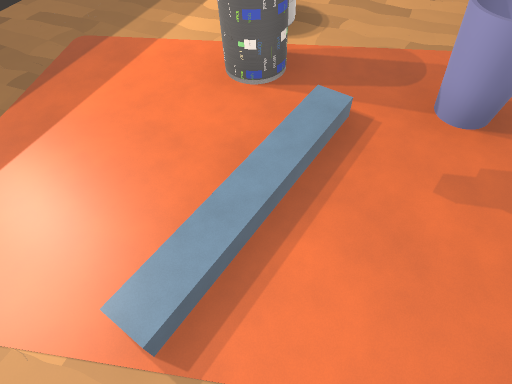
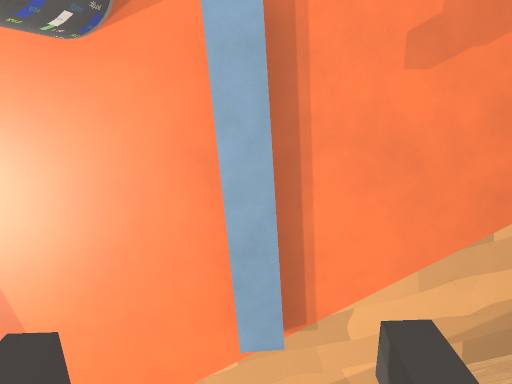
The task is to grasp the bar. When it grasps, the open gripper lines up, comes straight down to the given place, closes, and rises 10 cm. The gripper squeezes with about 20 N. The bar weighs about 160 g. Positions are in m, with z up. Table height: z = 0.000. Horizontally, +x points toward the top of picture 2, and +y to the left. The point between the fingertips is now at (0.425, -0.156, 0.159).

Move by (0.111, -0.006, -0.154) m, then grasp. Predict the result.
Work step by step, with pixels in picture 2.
Open fingertips: (172, 14) and (317, 10)
Their height above the table: 0.005 m
Way in: clear.
The fingers overlap it by 0.015 m from their tips.
Width at the pads: 0.034 m
Once gripped, the pads press on it head-on.
Weight: about 160 g
Center of mass: (249, 198), 0.118 m horizontally from the middle of where it's gripped
The pads can hold that.
Answer: It's held firmly, and lifts cleanly.
